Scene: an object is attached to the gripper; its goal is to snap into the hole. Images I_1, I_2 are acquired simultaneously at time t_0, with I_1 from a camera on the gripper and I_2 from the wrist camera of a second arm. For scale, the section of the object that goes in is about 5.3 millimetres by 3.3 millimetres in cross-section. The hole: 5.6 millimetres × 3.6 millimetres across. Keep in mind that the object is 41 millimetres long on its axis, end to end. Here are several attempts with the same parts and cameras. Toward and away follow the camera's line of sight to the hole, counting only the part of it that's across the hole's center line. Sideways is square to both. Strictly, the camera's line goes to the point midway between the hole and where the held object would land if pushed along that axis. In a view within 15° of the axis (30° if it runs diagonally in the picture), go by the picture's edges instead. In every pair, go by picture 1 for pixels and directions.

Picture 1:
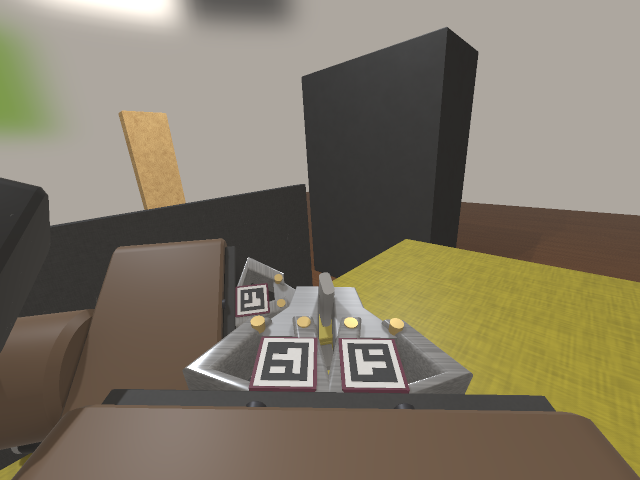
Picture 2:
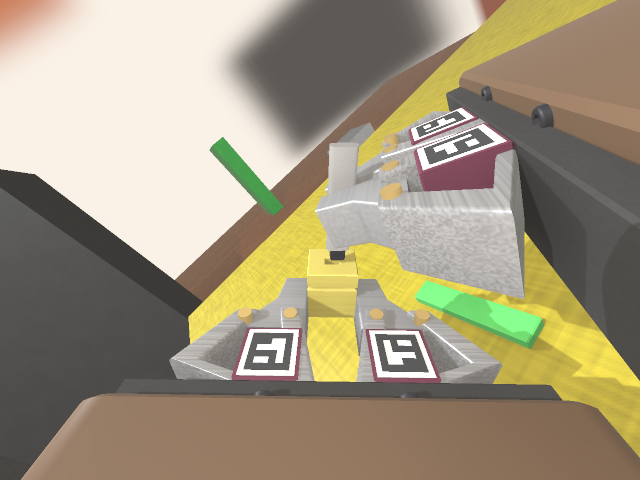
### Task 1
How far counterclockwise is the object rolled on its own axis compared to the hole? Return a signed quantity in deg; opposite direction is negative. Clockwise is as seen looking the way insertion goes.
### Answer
5

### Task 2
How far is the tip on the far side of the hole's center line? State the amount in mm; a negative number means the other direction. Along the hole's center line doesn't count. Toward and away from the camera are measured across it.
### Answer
-1.7
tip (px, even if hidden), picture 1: (324, 321)

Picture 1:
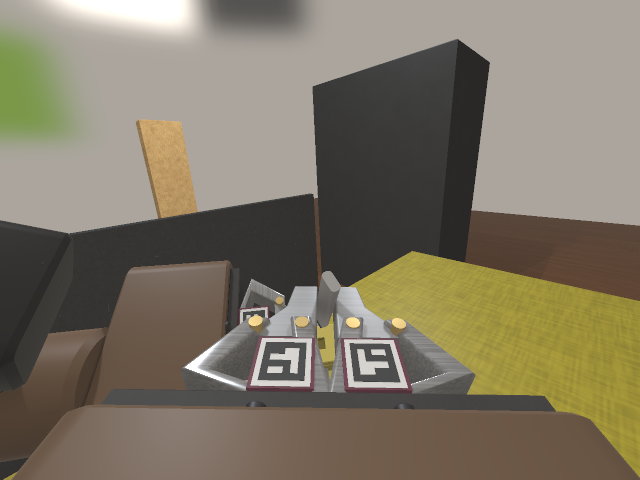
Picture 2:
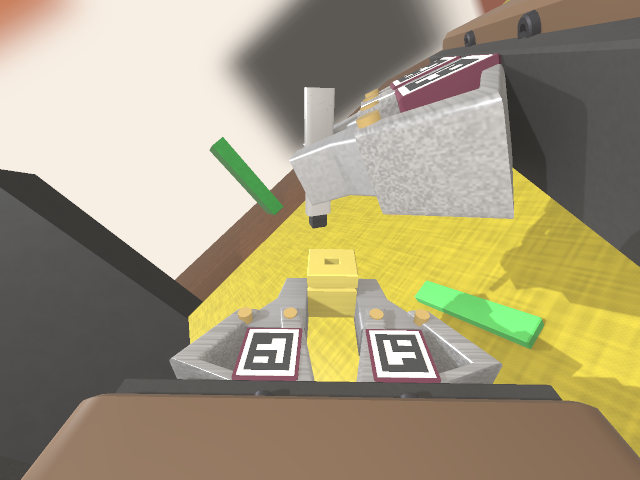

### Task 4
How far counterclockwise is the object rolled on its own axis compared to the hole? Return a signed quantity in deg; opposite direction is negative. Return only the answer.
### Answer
22

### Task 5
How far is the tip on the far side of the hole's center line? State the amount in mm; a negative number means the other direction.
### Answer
5.2
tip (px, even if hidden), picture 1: (320, 322)

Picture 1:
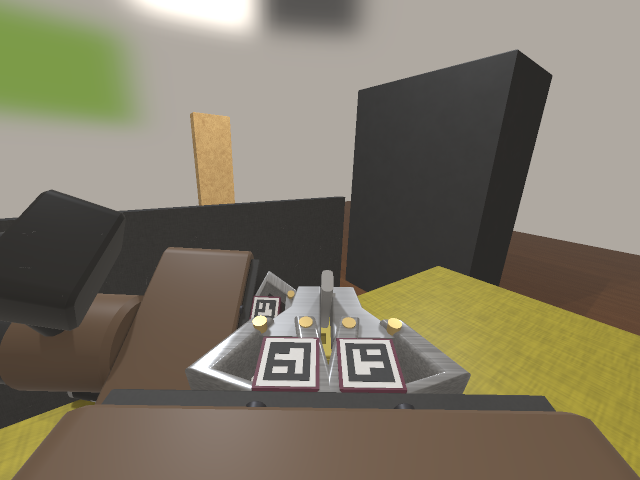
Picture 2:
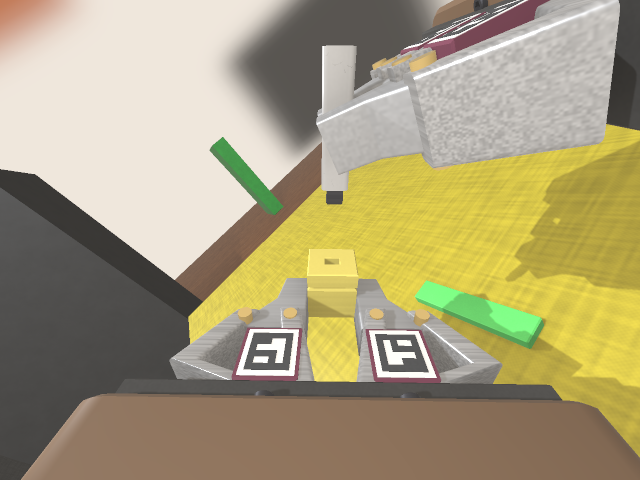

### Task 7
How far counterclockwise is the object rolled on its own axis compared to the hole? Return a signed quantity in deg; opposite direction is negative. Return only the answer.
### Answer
0

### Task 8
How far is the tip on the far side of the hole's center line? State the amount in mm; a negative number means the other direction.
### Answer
0.0
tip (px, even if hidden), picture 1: (324, 322)

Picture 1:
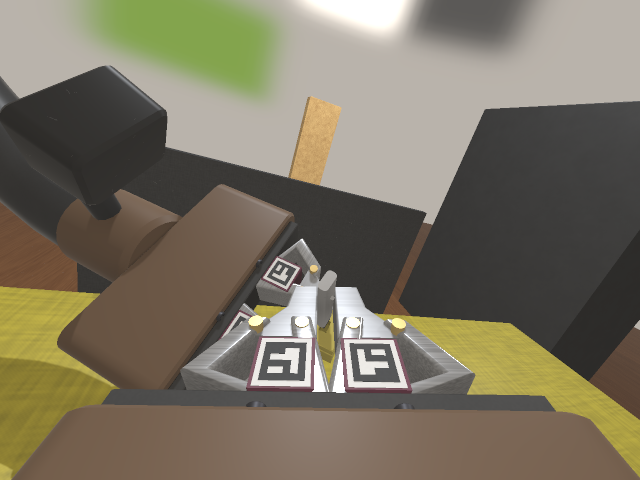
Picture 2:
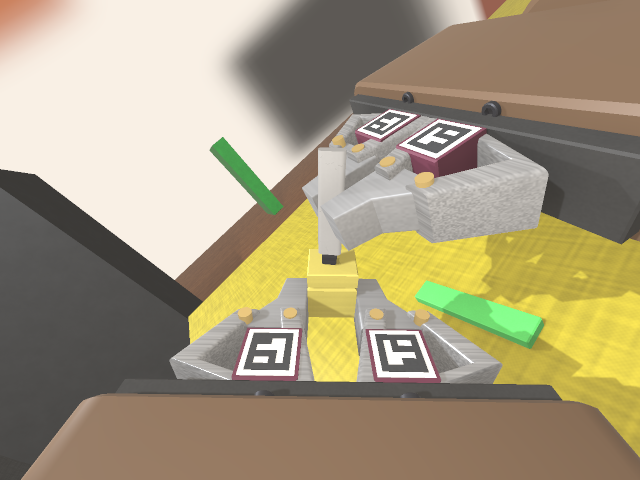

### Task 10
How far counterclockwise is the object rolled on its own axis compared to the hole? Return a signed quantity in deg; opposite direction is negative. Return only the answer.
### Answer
-7

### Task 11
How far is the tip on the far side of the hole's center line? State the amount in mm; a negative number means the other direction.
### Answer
1.3
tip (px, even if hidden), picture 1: (324, 322)

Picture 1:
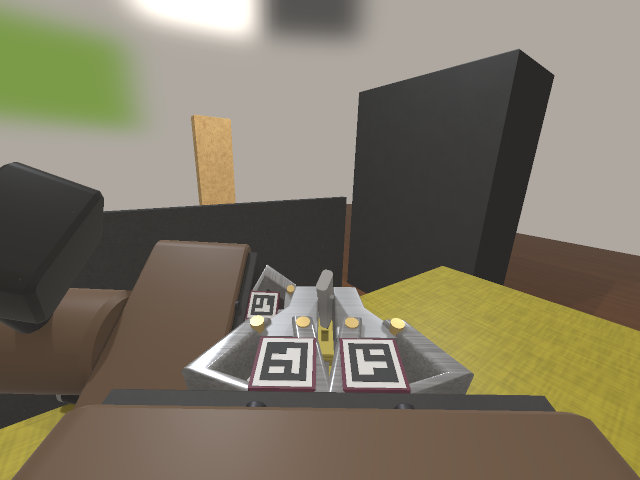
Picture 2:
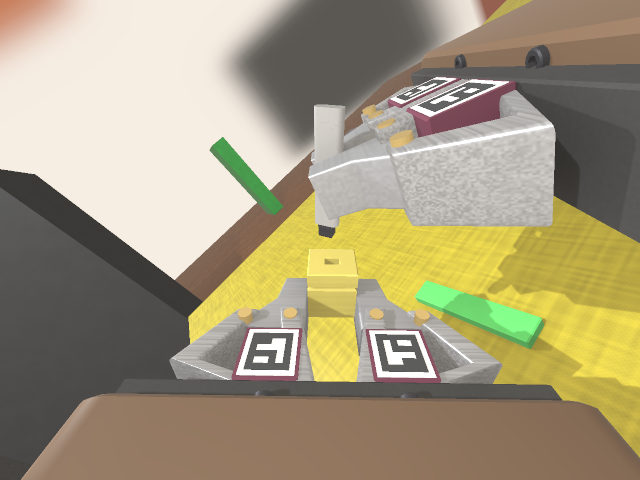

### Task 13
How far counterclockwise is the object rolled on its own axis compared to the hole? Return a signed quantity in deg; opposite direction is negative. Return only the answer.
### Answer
-21

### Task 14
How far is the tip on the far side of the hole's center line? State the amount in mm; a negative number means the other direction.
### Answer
2.3
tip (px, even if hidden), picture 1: (326, 323)

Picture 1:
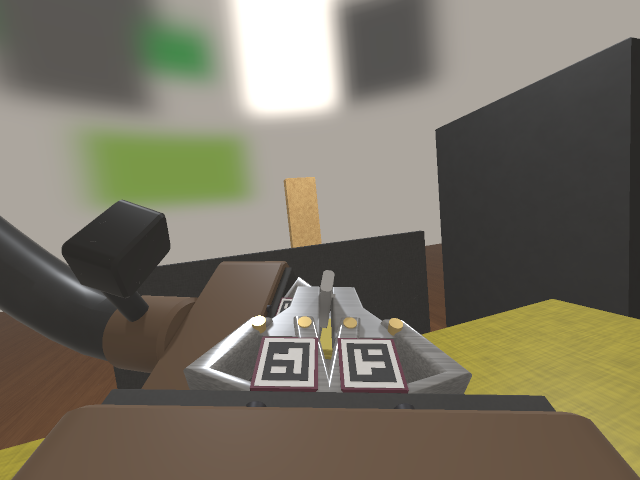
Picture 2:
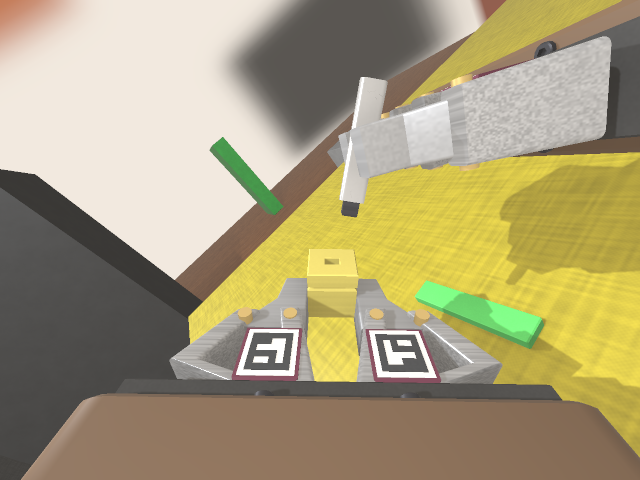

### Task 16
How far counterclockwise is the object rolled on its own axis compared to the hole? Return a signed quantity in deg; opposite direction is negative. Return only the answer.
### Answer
0

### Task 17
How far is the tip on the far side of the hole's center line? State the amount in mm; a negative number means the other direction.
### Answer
-4.2
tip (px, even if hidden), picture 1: (324, 322)
